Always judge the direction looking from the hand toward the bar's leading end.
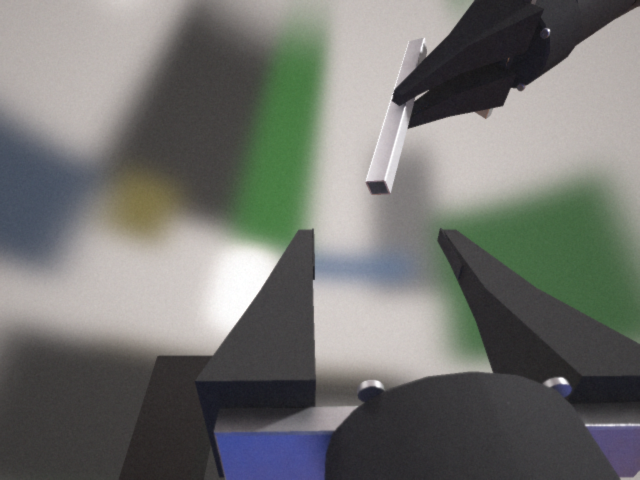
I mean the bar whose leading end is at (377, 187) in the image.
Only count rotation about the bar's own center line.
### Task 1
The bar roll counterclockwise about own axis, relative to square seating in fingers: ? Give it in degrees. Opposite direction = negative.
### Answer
-21
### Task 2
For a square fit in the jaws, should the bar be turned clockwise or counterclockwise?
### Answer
counterclockwise
